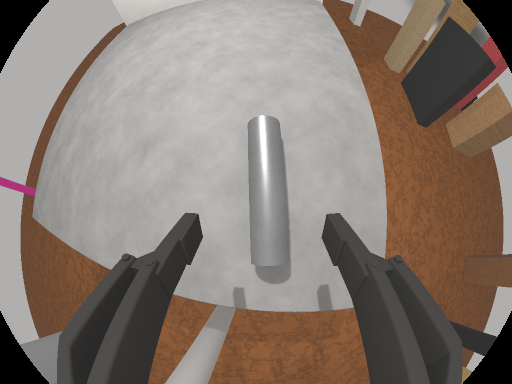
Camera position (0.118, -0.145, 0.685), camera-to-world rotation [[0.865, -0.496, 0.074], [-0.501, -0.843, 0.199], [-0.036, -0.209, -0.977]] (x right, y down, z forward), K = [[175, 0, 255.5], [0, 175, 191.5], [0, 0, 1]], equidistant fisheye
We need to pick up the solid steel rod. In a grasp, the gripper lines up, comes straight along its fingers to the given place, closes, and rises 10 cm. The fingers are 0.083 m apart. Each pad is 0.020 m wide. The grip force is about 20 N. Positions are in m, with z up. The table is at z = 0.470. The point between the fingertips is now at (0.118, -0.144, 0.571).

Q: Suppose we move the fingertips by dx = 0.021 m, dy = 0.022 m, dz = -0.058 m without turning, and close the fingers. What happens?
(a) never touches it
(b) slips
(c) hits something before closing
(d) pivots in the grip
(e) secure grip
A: b

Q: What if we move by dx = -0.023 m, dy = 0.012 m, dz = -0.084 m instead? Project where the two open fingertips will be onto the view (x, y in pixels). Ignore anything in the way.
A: (204, 227) and (276, 229)

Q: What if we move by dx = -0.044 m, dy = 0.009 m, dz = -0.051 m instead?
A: (179, 239) and (261, 243)

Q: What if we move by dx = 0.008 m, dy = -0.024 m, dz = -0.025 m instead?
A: (234, 247) and (335, 245)

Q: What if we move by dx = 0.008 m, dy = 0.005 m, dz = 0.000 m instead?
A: (208, 213) and (329, 213)

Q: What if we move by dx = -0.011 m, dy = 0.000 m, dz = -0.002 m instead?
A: (188, 233) and (309, 235)

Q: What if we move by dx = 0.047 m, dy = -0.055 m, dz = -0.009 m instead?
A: (299, 259) and (390, 248)

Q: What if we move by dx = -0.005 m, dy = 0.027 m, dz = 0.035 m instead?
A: (153, 183) and (312, 182)

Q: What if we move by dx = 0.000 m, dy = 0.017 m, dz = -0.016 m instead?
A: (198, 207) and (305, 208)
